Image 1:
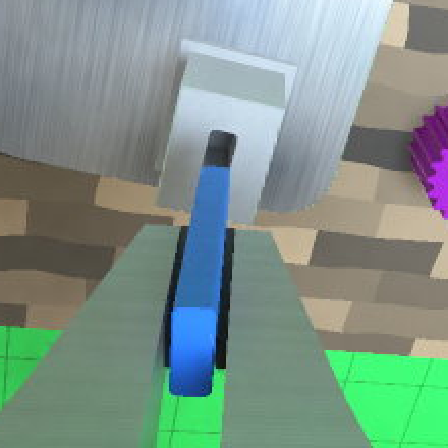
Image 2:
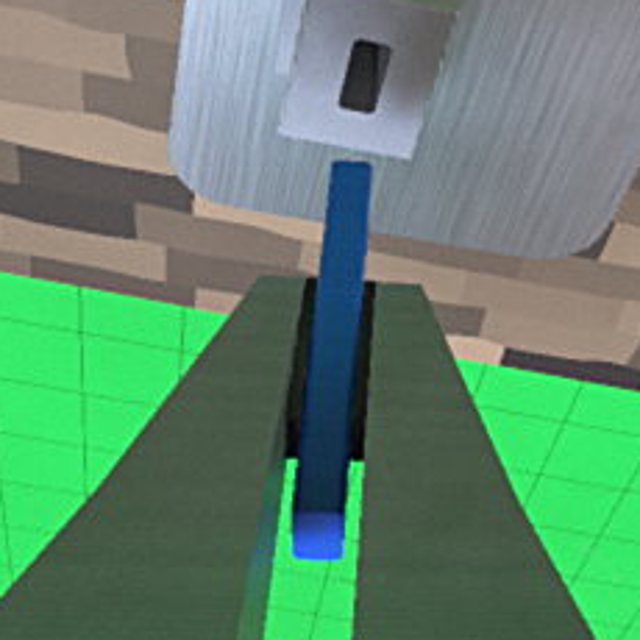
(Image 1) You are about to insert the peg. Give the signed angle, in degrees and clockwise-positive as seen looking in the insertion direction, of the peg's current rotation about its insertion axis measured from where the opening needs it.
-10°
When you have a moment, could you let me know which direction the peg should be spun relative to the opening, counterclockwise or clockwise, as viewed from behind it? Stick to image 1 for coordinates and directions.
Clockwise
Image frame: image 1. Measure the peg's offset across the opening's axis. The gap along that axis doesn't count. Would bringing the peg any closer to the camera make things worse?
Yes
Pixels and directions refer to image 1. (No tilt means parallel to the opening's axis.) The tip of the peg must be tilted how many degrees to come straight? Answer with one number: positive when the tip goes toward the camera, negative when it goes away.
+7°
